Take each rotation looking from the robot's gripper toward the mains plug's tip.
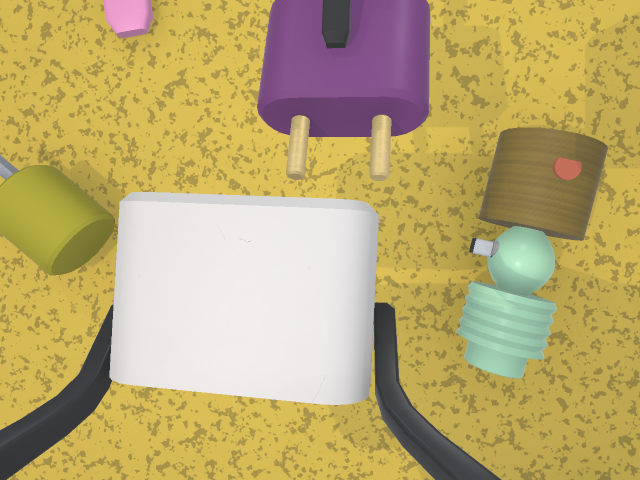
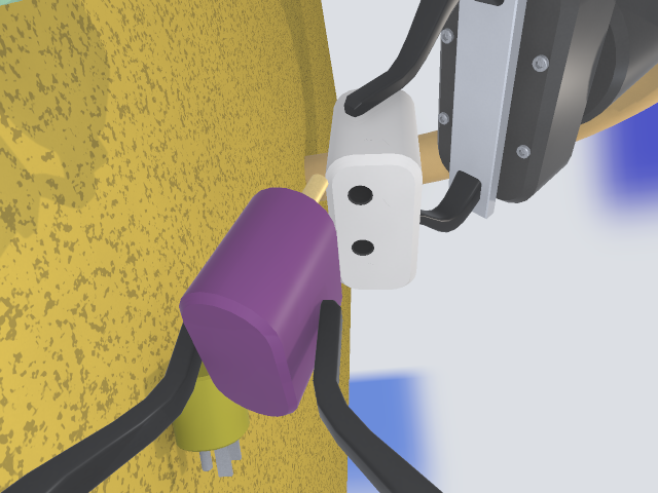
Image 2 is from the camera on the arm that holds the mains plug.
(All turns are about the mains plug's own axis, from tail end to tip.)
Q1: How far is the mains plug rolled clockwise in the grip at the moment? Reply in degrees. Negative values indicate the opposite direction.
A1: +1
